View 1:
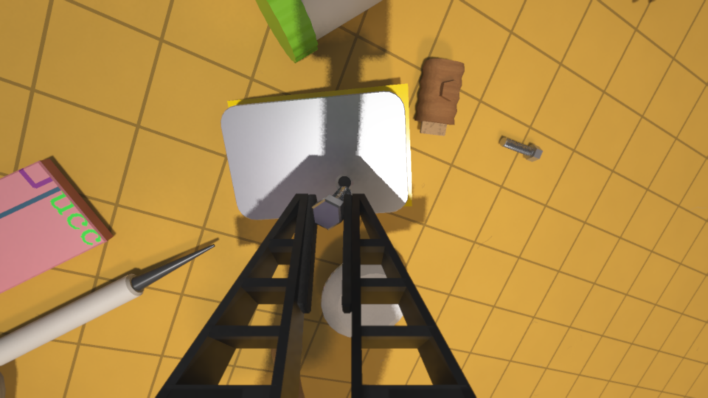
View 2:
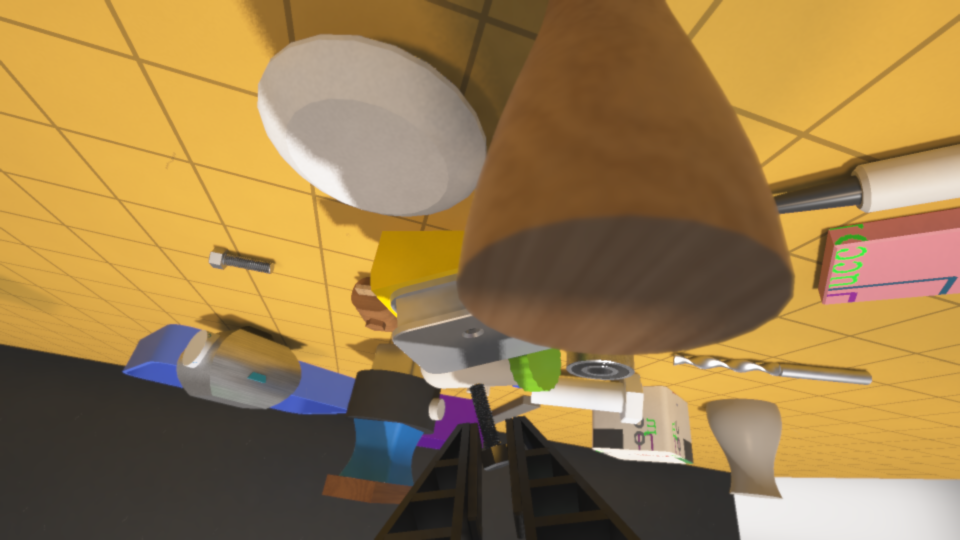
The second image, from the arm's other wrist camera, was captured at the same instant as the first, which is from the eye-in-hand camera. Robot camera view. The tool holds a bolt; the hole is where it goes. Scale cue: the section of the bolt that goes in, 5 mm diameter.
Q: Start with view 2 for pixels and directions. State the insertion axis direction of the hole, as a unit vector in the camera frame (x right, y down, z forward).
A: [-0.17, -0.84, 0.52]
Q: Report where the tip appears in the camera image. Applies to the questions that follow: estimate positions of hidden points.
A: [476, 385]
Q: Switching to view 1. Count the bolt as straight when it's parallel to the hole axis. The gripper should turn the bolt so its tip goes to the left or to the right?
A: So the tip goes to the left.
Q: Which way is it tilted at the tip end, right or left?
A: right
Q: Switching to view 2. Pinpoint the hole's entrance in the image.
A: [473, 333]
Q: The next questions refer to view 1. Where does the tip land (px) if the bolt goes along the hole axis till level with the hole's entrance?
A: [348, 181]
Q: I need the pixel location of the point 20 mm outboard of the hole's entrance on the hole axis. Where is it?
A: [338, 197]
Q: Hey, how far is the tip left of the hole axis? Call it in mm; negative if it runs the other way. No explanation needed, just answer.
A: -1.9
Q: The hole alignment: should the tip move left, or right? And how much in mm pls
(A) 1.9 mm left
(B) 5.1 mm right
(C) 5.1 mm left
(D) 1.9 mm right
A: A
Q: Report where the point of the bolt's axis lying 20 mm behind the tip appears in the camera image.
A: [329, 211]
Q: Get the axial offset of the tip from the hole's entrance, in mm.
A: 17.0 mm
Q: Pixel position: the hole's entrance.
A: [344, 183]
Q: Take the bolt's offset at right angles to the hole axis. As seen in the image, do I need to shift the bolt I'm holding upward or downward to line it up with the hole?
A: downward
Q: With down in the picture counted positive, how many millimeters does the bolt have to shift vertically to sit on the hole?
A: 0.6 mm
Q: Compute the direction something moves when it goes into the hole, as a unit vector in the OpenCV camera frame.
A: [0.07, -0.28, 0.96]
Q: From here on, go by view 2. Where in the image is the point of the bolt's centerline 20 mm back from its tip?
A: [495, 453]
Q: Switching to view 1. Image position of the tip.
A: [344, 193]
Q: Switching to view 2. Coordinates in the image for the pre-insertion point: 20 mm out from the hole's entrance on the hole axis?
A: [483, 393]
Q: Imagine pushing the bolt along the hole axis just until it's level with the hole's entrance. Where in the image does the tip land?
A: [467, 335]
